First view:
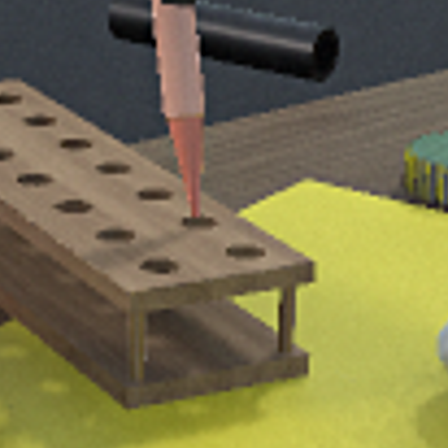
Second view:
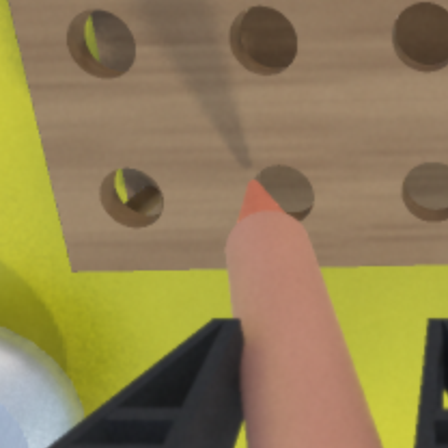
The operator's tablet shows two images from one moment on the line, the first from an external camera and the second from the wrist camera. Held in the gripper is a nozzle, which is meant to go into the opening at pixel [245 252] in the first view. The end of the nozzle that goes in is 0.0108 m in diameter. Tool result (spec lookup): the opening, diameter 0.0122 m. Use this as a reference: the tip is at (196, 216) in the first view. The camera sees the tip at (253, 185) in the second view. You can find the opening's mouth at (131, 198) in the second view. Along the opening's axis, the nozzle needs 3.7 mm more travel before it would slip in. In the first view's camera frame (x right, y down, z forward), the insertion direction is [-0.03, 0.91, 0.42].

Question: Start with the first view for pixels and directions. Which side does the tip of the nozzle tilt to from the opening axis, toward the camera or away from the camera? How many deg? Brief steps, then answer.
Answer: If it were straight, the nozzle would be seen about 71° from end-on
It's seen about 88° from end-on
Its tail end leans 88 - 71 = 17° away from the camera, so its tip points toward the camera
=> Toward, 17°

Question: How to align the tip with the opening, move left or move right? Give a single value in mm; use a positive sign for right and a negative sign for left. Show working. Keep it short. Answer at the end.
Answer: Tip at (196, 216), opening at (245, 252)
Gap along the axis ≈ 3.7 mm
Pushed straight in, it lands at (195, 228)
Its miss has a component of 50.6 px left
Scale that way ≈ 3.28 px/mm
Offset = 50.6 / 3.28 = 15.4 mm
=> 15.4

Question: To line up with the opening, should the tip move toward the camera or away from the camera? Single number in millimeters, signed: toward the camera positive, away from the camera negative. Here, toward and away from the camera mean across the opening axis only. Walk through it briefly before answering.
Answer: The first view: tip at (196, 216), opening at (245, 252)
The second view: tip at (253, 185), opening at (131, 198)
Let g be the gap along the axis, d the offset away from the first view's camera, and s the offset to the right in the first view
s ≈ -15.4 mm
In the first view it looks 10.3 mm out along the axis: 0.94 g + 0.34 d = 10.3
In the second view it looks 12.1 mm across the axis (down is positive): 0.92 d + 0.39 s = 12.1
Solving: g = 3.8 mm, d = 19.7 mm
=> 19.7
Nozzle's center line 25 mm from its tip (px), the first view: (187, 135)
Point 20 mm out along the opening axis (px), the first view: (248, 188)
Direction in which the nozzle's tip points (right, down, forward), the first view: [0.11, 0.98, 0.14]
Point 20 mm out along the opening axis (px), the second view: (84, 238)
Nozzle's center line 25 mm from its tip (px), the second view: (265, 234)
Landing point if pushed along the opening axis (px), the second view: (258, 179)
